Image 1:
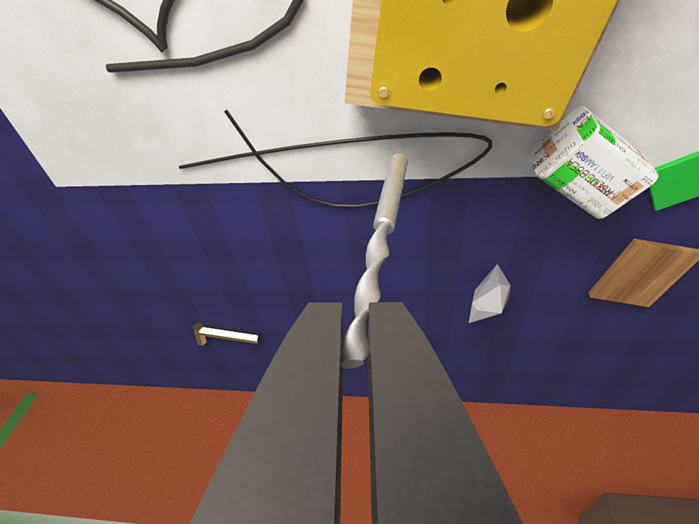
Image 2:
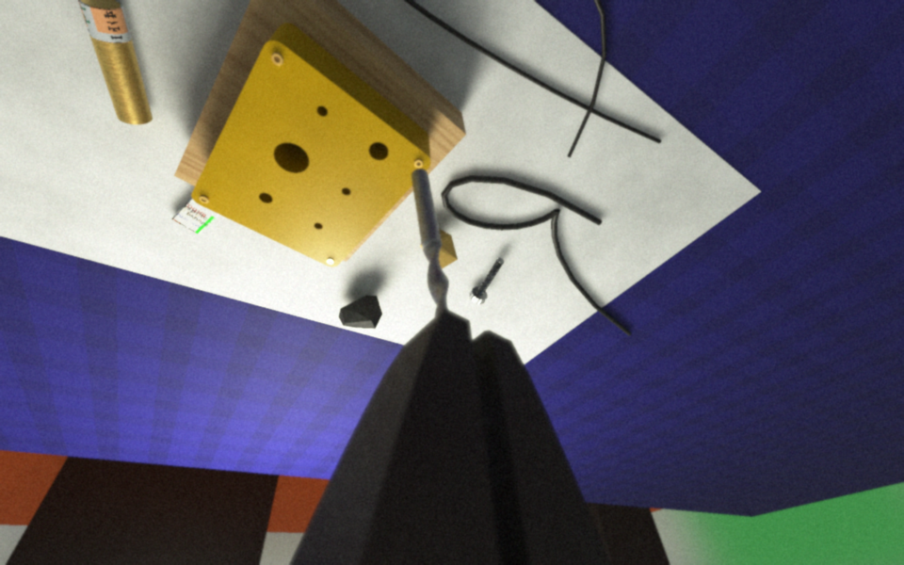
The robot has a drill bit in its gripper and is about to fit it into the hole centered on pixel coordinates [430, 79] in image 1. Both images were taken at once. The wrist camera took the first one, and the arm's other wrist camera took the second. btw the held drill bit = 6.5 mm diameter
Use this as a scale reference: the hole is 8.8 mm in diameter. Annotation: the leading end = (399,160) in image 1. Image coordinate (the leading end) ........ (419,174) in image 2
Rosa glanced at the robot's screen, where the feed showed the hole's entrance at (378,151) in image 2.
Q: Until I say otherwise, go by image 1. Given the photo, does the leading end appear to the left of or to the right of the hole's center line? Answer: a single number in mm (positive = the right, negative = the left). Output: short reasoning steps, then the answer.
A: Leading end at (399,160), hole at (430,79)
Gap along the axis ≈ 32.4 mm
Pushed straight in, it lands at (400,119)
Its miss has a component of 30.9 px to the left
Scale that way ≈ 2.51 px/mm
Offset = 30.9 / 2.51 = 12.3 mm
=> -12.3
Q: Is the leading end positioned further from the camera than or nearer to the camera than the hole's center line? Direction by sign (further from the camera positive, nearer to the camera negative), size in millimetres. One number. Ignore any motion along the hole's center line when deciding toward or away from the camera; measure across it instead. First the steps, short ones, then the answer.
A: Image 1: leading end at (399,160), hole at (430,79)
Image 2: leading end at (419,174), hole at (378,151)
Let g be the gap along the axis, d the offset away from image 1's camera, and s the offset to the right in image 1
s ≈ -12.3 mm
In image 1 it looks 25.0 mm out along the axis: 0.36 g + 0.93 d + 0.09 s = 25.0
In image 2 it looks 5.6 mm out along the axis: 0.49 g - 0.84 d - 0.23 s = 5.6
Solving: g = 32.3 mm, d = 15.6 mm
=> 15.6
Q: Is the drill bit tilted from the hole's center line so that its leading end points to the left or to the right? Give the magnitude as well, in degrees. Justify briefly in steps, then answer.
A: Leading end at (399,160)
50 mm back along its center line: (377,254)
If it were straight, that would be at (396,255)
The difference has a component of 18.8 px to the left
At about 3.59 px/mm, that's 18.8 / 3.59 = 5.2 mm
Its tail end leans asin(5.2 / 50) = 6° that way, so its leading end points to the right
=> 6 degrees right
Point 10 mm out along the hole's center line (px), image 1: (431,89)
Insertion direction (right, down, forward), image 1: [0.10, -0.70, 0.70]
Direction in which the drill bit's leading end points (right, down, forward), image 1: [0.21, -0.70, 0.69]
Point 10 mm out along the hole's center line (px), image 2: (377,163)
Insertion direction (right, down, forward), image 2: [-0.07, -0.74, 0.67]
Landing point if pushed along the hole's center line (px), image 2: (418,134)
